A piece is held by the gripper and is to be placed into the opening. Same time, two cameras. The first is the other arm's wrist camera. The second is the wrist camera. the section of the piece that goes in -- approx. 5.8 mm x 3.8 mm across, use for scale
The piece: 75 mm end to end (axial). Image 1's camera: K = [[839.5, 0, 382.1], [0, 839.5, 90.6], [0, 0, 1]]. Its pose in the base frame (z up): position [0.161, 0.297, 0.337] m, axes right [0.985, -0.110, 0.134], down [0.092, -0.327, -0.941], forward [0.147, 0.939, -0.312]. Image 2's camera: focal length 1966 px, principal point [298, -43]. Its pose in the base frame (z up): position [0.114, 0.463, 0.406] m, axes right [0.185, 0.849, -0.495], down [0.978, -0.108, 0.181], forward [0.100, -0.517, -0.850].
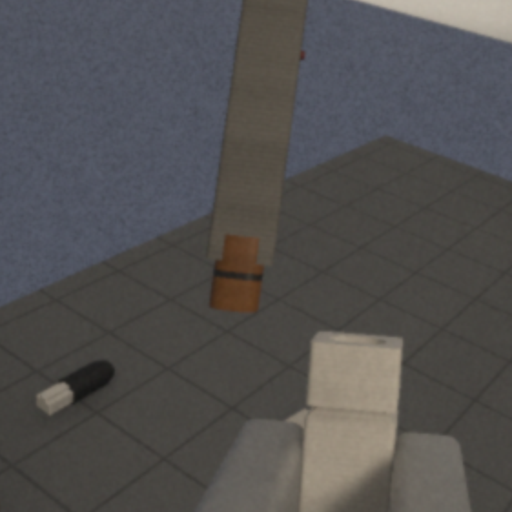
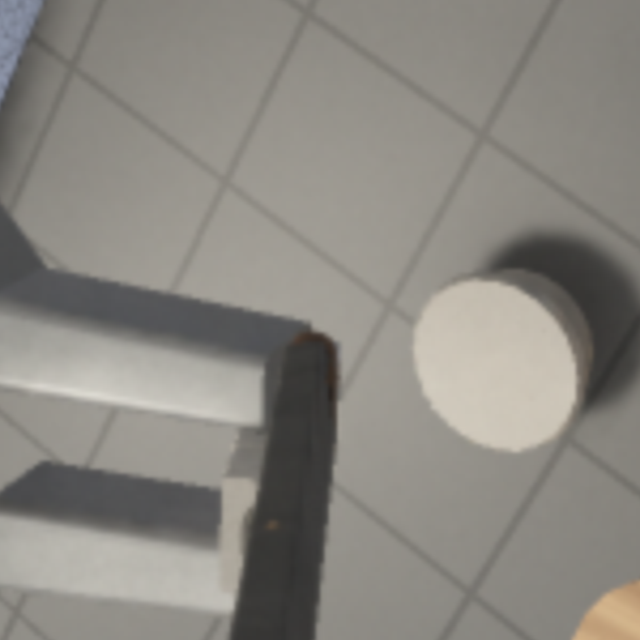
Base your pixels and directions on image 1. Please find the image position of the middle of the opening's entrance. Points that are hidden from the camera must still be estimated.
[358, 339]
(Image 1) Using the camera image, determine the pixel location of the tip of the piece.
[233, 309]
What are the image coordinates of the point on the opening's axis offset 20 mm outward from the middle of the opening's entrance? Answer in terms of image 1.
[371, 159]
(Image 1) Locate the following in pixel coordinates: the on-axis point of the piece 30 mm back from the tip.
[267, 57]
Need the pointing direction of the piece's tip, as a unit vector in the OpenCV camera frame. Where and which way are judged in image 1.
[-0.12, 0.98, -0.14]
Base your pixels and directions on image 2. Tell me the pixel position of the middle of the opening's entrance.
[268, 538]
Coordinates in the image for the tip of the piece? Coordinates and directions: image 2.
[314, 364]
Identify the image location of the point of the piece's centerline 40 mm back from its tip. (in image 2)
[277, 614]
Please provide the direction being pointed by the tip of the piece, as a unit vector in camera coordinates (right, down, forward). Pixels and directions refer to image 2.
[0.06, -0.16, 0.99]
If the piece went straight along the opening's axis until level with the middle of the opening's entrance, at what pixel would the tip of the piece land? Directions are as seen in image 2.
[316, 357]
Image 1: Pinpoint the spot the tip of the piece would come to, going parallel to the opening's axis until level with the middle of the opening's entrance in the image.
[231, 324]
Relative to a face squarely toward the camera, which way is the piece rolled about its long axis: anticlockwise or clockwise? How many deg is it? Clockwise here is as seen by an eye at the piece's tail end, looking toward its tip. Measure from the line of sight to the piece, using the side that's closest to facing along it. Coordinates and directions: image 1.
Clockwise, 4°
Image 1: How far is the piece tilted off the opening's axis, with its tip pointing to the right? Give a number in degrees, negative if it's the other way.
-3
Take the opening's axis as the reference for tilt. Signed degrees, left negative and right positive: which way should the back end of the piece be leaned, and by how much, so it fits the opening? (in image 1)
-3°
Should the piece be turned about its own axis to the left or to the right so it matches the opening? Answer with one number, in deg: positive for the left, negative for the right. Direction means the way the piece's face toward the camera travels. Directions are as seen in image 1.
8
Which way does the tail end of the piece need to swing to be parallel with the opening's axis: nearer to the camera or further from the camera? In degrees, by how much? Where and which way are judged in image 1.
0°
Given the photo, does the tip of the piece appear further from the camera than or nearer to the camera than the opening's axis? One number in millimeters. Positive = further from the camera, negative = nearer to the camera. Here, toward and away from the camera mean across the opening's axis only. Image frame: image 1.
5.6
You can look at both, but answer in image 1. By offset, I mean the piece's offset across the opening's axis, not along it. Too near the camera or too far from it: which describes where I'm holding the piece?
Too far from it.
